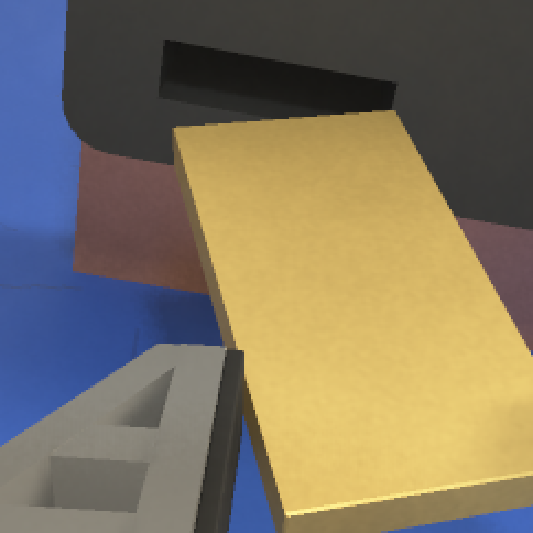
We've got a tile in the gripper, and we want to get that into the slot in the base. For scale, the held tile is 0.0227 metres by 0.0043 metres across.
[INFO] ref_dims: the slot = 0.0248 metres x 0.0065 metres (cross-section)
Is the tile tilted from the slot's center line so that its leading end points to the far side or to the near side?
near side

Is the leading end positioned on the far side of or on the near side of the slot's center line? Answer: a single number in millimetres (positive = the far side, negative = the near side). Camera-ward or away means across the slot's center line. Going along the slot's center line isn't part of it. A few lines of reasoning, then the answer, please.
Leading end at (284, 135), slot at (276, 90)
Gap along the axis ≈ 8.0 mm
Pushed straight in, it lands at (288, 106)
Its miss has a component of 14.0 px to the far side
Scale that way ≈ 8.92 px/mm
Offset = 14.0 / 8.92 = 1.6 mm
Final answer: 1.6

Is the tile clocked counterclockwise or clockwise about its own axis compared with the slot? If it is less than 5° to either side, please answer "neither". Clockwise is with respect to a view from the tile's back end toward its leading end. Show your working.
Across its leading end, its midline runs from (173, 144) to (391, 126)
Matched to the slot, that would run from (173, 132) to (388, 138)
So it's rolled about 7° counterclockwise
Final answer: counterclockwise

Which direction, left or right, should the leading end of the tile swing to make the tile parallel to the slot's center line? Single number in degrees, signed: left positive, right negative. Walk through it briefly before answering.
Leading end at (284, 135)
30 mm back along its center line: (371, 344)
If it were straight, that would be at (263, 288)
The difference has a component of 118.7 px right
At about 12.63 px/mm, that's 118.7 / 12.63 = 9.4 mm
Its back end leans asin(9.4 / 30) = 18° that way, so its leading end points left
Final answer: -18

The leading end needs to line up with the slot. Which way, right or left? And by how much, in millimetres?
left, 1.5 mm

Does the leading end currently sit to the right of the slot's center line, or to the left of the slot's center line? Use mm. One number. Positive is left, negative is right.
-1.5
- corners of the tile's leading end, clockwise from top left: (172, 126), (394, 108), (388, 144), (173, 162)
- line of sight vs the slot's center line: 21°
